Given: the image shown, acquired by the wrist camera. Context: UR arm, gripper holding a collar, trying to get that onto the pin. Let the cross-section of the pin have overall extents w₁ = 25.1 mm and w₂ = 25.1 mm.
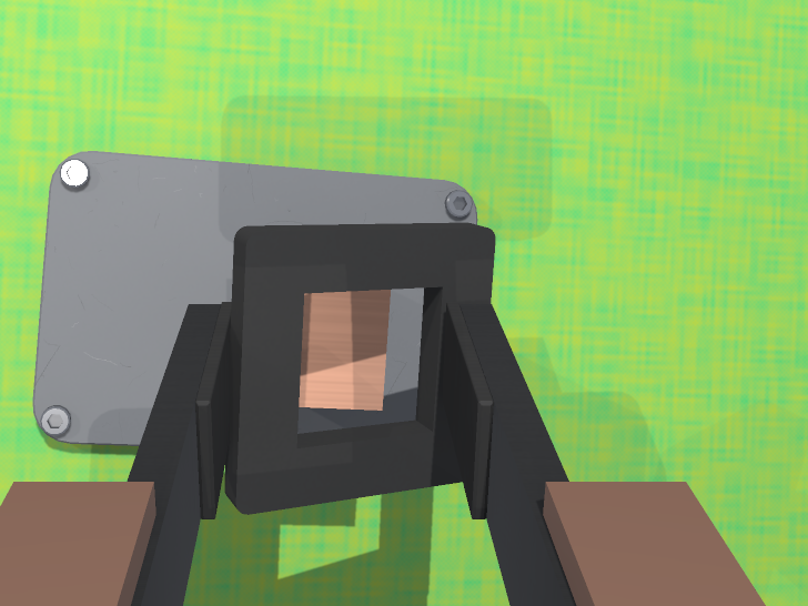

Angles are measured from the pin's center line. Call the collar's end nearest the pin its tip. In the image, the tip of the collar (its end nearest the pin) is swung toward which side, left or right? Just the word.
left
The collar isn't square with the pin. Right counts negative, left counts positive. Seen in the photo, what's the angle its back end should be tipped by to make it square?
15°
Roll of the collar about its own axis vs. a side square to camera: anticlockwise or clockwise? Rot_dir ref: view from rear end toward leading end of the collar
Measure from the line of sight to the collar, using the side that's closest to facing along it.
Anticlockwise
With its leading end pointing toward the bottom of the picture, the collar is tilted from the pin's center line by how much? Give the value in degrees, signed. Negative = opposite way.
-8
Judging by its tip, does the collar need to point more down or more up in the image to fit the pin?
down
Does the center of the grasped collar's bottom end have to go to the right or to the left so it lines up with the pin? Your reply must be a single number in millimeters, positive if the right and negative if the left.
-4
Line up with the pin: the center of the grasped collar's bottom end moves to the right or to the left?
Left
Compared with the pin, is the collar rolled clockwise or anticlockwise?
Anticlockwise
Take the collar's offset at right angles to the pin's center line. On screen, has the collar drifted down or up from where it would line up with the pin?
Down
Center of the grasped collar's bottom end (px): (355, 355)
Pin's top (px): (322, 341)
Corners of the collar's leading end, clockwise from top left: (233, 225), (477, 222), (459, 467), (223, 501)
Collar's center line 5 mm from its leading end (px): (368, 363)
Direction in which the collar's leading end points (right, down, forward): [-0.41, -0.14, 0.90]
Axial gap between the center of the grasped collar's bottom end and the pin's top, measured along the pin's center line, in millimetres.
Hard to tell from nearly end-on: about 8 to 27 mm. A side view would help.
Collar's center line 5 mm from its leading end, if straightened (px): (361, 359)
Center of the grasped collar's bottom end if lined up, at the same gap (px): (332, 349)
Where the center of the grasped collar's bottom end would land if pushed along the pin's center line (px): (343, 347)
